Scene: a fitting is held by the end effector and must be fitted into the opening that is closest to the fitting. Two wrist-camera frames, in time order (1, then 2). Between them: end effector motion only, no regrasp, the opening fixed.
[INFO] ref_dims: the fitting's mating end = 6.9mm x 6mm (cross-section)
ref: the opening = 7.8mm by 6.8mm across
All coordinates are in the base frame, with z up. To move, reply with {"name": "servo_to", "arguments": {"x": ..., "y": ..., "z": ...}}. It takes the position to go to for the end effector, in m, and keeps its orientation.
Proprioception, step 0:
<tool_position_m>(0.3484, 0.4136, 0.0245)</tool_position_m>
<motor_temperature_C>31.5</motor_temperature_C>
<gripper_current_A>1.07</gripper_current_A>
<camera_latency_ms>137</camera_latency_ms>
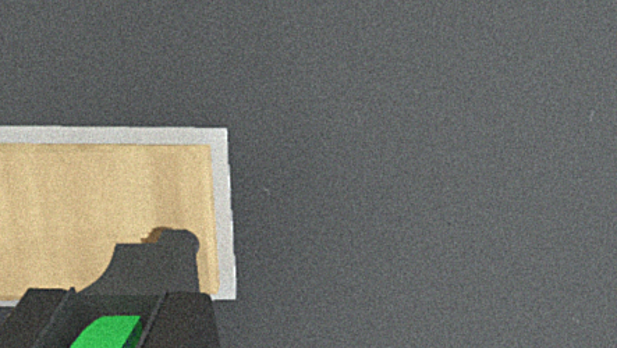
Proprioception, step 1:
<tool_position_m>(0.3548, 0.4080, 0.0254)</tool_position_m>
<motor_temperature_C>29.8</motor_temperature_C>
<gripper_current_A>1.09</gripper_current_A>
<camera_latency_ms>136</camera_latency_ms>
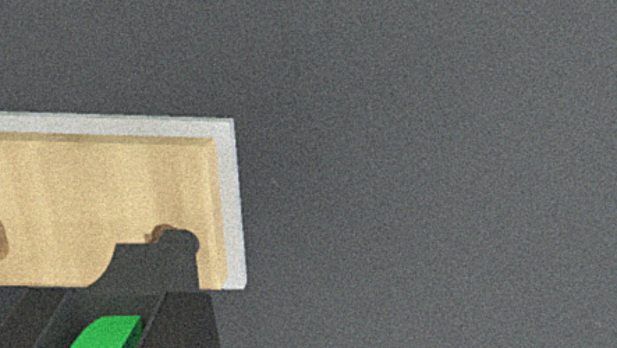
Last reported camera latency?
136 ms
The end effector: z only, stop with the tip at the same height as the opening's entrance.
{"name": "servo_to", "arguments": {"x": 0.3548, "y": 0.4080, "z": 0.0230}}
